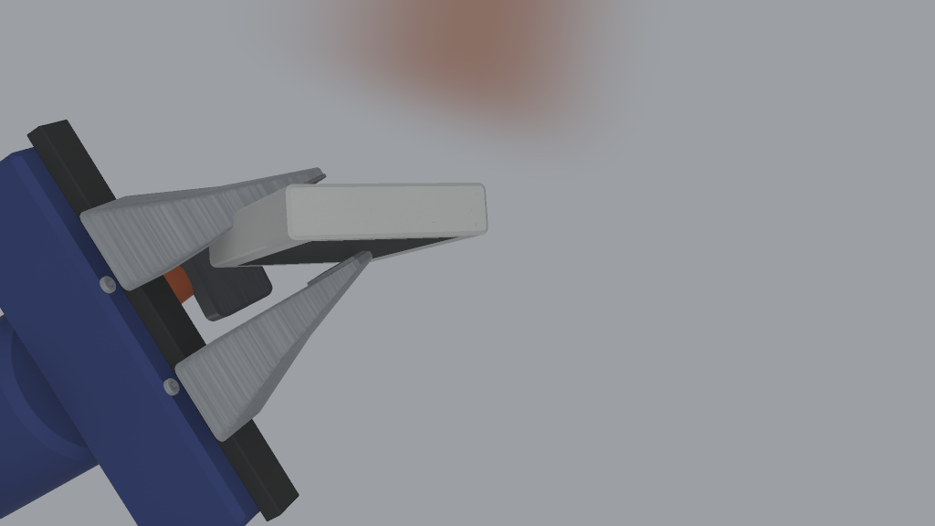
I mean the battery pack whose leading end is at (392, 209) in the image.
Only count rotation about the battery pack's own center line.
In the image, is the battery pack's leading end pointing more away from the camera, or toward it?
toward

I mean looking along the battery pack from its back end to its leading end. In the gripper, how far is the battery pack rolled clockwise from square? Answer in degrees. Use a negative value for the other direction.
-28

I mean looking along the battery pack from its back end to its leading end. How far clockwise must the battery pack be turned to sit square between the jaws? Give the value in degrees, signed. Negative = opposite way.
28

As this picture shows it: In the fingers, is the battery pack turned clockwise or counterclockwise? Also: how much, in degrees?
clockwise, 28 degrees
